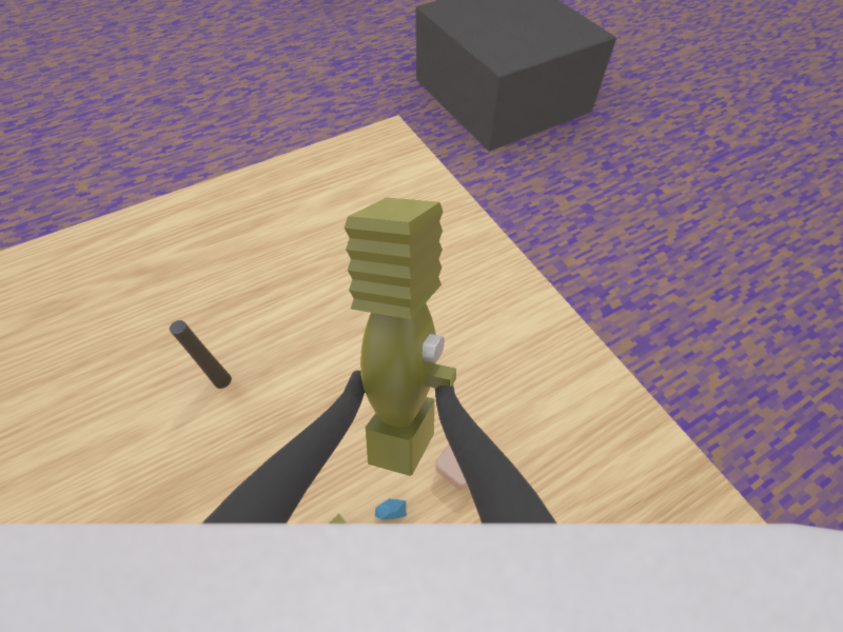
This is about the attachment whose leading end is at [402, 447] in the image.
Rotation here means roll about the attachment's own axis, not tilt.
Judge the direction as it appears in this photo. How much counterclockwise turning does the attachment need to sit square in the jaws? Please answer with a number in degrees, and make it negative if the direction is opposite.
21
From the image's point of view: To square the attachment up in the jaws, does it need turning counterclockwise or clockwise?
counterclockwise
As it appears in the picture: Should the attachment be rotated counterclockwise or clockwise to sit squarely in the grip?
counterclockwise
